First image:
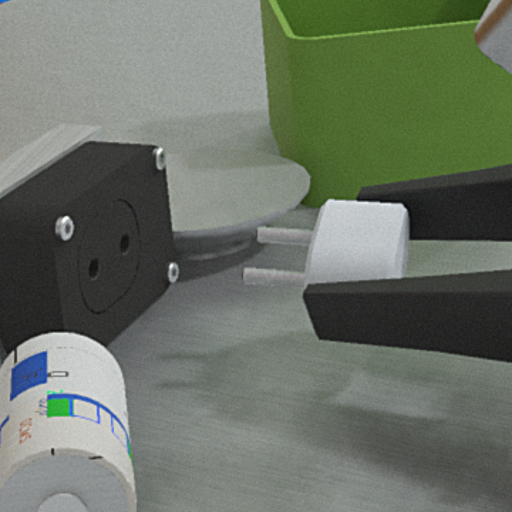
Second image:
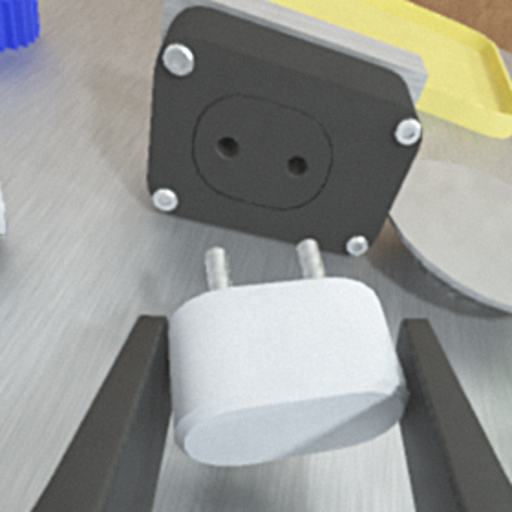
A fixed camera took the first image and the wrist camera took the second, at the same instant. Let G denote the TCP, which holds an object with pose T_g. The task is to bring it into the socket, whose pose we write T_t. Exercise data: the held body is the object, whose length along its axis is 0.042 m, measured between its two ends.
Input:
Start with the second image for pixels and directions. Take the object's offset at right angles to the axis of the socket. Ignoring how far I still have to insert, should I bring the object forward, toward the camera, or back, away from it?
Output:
I should bring it back.
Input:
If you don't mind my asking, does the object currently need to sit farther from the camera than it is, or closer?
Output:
farther
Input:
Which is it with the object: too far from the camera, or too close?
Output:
Too close to the camera, 5 mm.
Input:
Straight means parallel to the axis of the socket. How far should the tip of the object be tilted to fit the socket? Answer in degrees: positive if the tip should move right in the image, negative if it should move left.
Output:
+10°
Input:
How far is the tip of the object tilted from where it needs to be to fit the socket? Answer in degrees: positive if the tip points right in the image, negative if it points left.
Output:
-10°
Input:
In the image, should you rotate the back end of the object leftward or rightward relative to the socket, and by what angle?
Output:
Leftward, 10°
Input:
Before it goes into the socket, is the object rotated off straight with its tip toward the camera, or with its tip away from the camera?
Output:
It's rotated with its tip toward the camera.
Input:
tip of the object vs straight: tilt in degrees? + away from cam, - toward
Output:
-5°
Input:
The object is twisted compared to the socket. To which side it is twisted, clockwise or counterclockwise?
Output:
Counterclockwise
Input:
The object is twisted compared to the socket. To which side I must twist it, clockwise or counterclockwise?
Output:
Clockwise
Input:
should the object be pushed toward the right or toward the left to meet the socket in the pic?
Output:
toward the left
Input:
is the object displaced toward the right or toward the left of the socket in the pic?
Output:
toward the right
